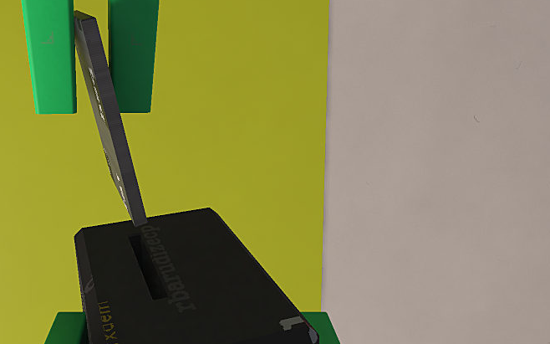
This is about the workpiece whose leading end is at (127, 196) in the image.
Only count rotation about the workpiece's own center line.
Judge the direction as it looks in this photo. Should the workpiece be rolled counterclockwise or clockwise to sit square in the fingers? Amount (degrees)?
6° clockwise
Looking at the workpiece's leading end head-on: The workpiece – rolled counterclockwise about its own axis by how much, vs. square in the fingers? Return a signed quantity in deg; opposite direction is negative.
-6
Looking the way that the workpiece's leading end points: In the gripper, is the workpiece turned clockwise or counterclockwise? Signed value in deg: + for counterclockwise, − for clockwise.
6
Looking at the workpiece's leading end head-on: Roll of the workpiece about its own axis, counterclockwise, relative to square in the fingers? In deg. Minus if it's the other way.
-6
